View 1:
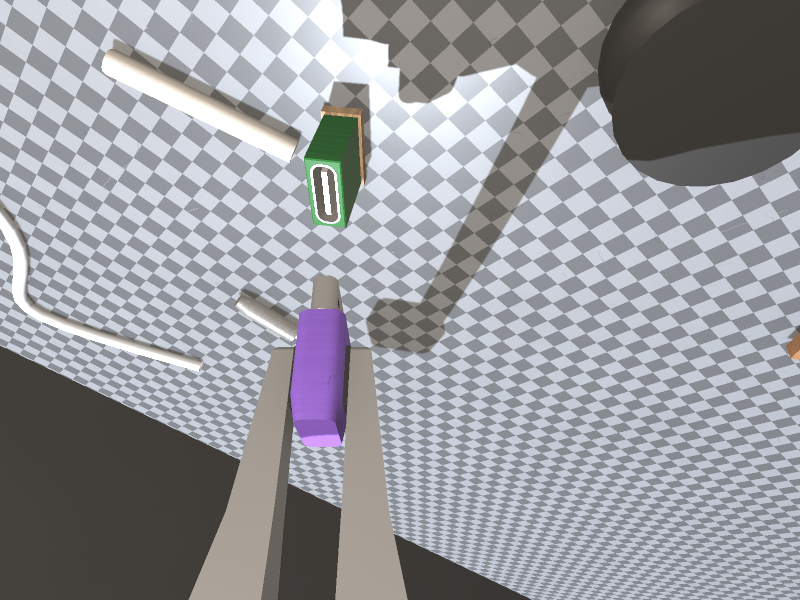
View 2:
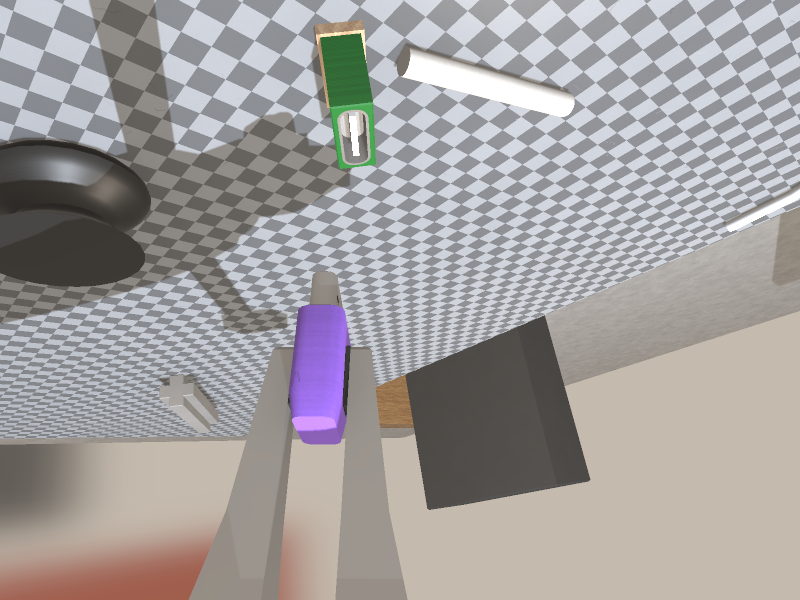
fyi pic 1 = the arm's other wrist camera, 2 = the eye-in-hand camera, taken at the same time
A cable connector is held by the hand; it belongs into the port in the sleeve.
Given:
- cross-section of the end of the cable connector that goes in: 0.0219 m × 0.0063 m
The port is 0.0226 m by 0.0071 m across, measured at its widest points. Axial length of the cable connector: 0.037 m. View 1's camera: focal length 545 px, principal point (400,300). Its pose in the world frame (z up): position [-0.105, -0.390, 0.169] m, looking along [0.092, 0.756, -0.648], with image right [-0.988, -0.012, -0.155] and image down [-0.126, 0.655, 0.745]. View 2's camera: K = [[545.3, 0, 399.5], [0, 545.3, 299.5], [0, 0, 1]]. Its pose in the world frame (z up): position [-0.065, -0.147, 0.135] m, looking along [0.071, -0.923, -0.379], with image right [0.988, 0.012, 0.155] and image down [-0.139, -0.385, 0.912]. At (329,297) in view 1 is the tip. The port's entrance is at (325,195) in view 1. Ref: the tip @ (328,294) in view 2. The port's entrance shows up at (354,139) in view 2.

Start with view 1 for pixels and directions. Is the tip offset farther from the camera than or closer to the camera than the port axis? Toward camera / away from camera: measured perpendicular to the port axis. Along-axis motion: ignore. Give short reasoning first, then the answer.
View 1: tip at (329,297), port at (325,195)
View 2: tip at (328,294), port at (354,139)
Let g be the gap along the axis, d the offset away from view 1's camera, and s the offset to the right in view 1
s ≈ 11.1 mm
In view 1 it looks 24.7 mm out along the axis: 0.66 g + 0.75 d - 0.03 s = 24.7
In view 2 it looks 37.9 mm out along the axis: 0.78 g - 0.59 d - 0.23 s = 37.9
Solving: g = 46.3 mm, d = -7.4 mm
Answer: closer

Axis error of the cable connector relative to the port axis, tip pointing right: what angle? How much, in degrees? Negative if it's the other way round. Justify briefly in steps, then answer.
Tip at (329,297)
30 mm back along its center line: (321,404)
If it were straight, that would be at (298,394)
The difference has a component of 25.4 px right
At about 4.26 px/mm, that's 25.4 / 4.26 = 6.0 mm
Its tail end leans asin(6.0 / 30) = 12° that way, so its tip points left
Answer: -12

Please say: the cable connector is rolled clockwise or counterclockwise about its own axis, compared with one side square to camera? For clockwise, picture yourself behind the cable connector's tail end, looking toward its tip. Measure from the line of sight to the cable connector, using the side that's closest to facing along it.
counterclockwise

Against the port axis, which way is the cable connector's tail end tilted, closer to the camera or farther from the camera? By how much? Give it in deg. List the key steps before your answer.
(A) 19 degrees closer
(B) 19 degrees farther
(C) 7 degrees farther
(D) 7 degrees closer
If it were straight, the cable connector would be seen about 51° from end-on
It's seen about 58° from end-on
Its tail end leans 58 - 51 = 7° farther from the camera, so its tip points closer to the camera
Answer: C

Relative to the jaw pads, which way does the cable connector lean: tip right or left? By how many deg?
0 degrees

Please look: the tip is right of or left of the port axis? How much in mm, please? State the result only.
right, 11.1 mm

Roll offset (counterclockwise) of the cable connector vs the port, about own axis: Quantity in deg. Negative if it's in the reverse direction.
0
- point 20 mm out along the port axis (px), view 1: (309,236)
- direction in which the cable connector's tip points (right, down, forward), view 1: [0.00, -0.85, 0.53]
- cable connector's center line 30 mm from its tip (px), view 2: (320,401)
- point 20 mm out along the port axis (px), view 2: (363,196)
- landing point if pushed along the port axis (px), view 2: (312,152)
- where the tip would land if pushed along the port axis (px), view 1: (363,191)

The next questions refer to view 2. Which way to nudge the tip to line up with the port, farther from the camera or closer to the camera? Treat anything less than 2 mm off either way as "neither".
closer

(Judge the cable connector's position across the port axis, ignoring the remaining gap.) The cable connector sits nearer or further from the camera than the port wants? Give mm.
Further, 3.7 mm.
